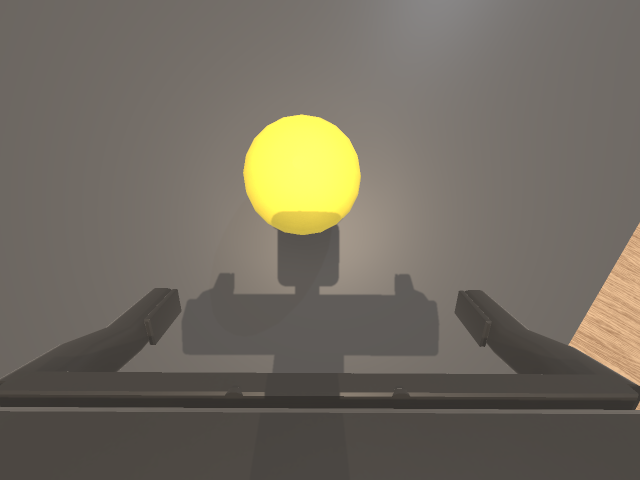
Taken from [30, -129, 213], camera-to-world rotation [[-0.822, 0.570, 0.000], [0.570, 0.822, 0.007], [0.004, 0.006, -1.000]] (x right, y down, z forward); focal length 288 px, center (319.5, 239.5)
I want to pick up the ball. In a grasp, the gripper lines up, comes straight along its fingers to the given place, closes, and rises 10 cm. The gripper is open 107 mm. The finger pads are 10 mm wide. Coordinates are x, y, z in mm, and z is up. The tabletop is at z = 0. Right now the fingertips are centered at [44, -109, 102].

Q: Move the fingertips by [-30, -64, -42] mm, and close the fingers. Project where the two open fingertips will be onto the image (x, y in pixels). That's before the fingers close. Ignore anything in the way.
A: [196, 152] and [396, 154]

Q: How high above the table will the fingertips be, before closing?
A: 59 mm

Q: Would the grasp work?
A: No.
